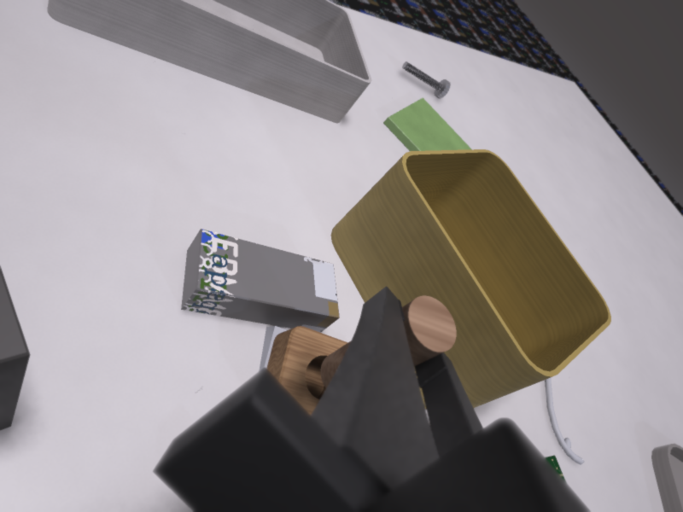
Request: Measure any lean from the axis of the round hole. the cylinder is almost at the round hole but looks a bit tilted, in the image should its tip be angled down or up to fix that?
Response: its tip should be angled up.
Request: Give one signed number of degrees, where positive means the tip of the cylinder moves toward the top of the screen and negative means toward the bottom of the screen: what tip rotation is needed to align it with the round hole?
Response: 10.8
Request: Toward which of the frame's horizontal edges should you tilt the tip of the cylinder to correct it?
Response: Toward the top edge
